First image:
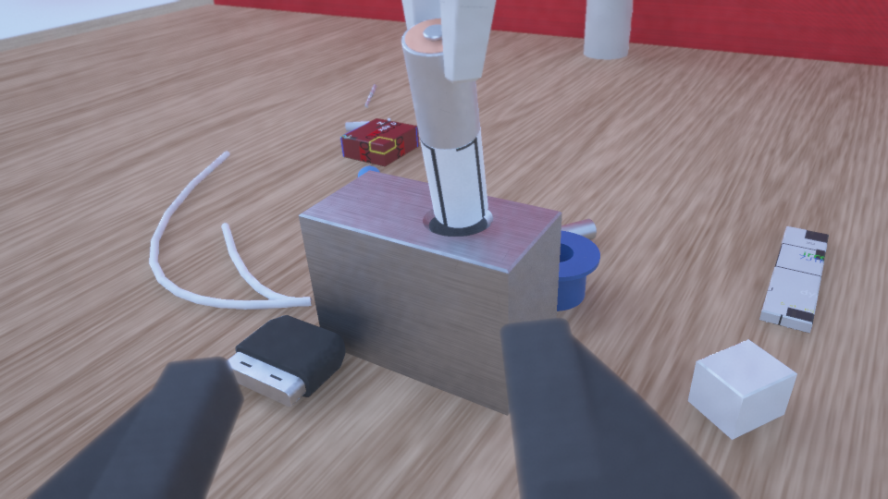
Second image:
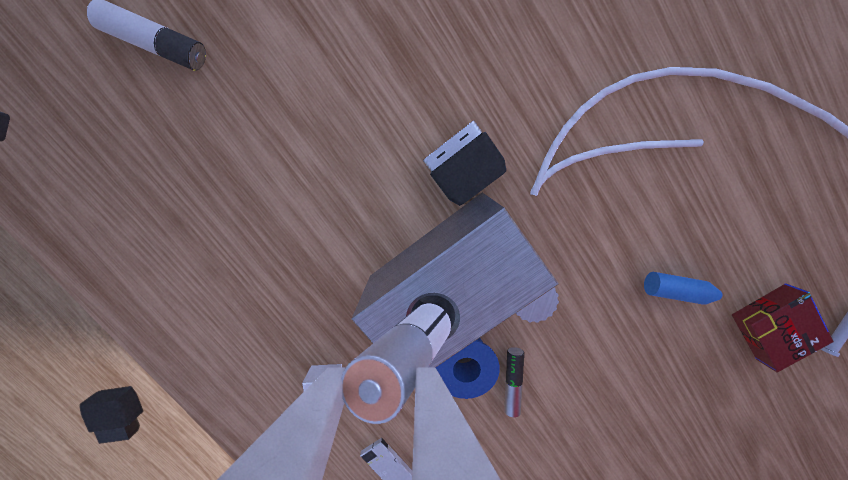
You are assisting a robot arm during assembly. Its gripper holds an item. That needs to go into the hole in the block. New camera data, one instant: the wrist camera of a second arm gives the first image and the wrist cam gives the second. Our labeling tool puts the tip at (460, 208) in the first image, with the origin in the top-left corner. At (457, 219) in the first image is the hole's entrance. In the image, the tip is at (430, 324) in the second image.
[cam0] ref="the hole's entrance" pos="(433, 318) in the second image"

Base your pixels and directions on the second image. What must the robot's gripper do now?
Swing the item's back end 14 degrees to the right and 12 degrees away from the viewer, pivoting on its tip. Shift the item 1.3 mm to the right and 0.7 mm toward the viewer. Then push it straight in.
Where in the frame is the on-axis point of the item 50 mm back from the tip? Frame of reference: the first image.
(442, 83)
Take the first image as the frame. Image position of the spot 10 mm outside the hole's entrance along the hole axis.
(456, 192)
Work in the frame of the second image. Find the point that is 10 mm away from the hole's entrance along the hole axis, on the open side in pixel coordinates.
(433, 328)
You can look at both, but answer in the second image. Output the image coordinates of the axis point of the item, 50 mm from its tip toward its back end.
(390, 368)
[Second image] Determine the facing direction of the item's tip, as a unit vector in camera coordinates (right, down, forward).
[0.26, -0.05, 0.97]
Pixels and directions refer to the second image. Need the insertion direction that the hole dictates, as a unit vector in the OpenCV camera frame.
[0.00, -0.23, 0.97]
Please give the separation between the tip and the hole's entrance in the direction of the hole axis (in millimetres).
4.4 mm
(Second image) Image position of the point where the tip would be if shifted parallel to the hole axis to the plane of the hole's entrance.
(430, 319)
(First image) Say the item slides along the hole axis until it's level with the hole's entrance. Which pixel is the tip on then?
(461, 220)
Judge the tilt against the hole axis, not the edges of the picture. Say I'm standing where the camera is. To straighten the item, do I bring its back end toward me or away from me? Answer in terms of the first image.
Away
